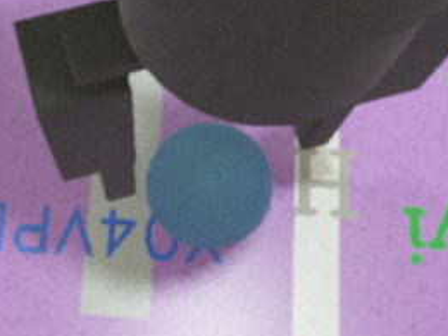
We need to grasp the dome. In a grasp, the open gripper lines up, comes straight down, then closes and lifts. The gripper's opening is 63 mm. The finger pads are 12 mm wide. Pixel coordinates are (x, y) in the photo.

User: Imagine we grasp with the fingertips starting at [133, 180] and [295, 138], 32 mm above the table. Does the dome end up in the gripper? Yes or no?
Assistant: No
